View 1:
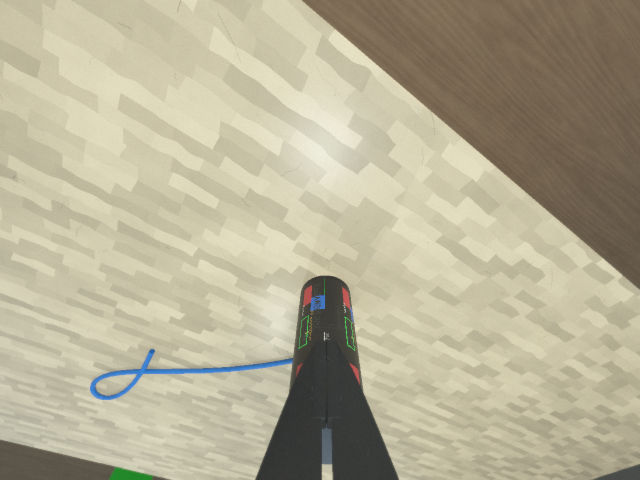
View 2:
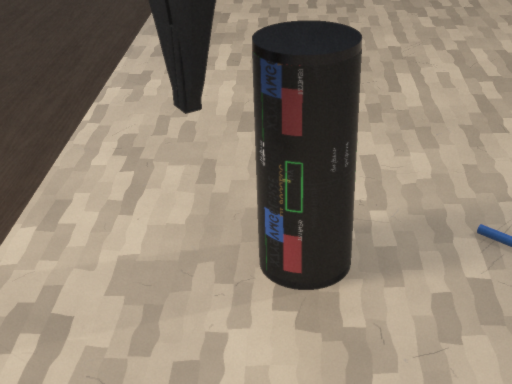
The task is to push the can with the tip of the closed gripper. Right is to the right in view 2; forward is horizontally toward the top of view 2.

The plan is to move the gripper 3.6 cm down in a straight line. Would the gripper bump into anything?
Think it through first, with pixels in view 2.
Path of the gripper's tip: (187, 107) to (193, 176)
Height above the table: 11.3 cm to 7.7 cm
Nothing is in the way.
Answer: No.
